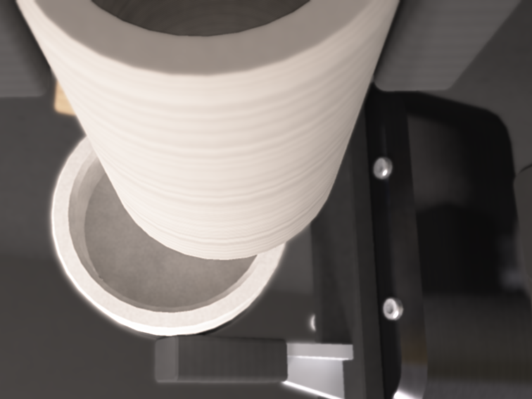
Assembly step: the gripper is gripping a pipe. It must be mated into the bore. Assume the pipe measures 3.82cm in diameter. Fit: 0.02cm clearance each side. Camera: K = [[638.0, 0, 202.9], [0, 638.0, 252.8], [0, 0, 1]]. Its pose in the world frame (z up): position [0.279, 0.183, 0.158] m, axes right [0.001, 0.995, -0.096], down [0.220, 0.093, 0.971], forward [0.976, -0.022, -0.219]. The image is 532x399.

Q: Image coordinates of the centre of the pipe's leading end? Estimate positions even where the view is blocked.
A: (223, 149)
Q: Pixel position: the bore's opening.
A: (170, 210)
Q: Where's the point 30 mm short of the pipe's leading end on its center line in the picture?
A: (215, 44)
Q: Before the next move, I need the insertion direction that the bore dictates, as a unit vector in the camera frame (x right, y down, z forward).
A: [0.00, 0.21, 0.98]
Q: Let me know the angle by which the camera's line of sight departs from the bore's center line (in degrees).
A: 16°
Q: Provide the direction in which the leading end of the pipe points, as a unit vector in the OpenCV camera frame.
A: [0.06, 0.27, 0.96]
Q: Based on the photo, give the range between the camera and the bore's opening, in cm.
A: 12.7 cm
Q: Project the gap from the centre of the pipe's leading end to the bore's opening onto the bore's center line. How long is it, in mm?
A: 21.5 mm
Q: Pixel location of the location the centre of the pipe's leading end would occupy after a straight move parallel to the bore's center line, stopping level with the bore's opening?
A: (220, 189)
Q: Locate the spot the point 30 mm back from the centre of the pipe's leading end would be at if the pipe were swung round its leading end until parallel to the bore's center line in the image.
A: (230, 58)
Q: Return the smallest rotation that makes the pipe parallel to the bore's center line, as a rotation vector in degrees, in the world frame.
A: [0, 3, -4]
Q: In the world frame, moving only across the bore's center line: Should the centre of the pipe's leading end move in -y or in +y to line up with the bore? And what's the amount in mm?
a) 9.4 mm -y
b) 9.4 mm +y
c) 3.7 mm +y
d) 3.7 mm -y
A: a
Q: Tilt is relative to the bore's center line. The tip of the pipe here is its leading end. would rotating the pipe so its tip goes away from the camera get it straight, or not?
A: yes
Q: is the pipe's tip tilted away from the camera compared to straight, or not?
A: no
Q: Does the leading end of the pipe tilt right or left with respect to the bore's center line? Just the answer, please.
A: Right
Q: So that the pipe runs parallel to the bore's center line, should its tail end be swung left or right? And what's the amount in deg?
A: Right, 3°
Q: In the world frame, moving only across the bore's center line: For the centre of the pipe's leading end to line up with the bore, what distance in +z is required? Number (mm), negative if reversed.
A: +5.2
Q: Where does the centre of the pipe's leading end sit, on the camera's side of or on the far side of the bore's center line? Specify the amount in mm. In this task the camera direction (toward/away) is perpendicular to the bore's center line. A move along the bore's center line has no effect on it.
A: Far side, 3.8 mm
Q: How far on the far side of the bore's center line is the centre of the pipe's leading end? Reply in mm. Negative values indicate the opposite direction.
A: +3.8
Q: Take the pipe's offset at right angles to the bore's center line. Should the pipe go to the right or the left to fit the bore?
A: It should go to the left.
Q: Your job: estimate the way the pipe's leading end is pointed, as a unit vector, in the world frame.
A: [1.00, 0.07, 0.05]
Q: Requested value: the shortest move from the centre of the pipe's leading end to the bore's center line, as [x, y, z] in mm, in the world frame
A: [0.0, -9.4, 5.2]
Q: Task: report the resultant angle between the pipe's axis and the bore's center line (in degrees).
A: 5°
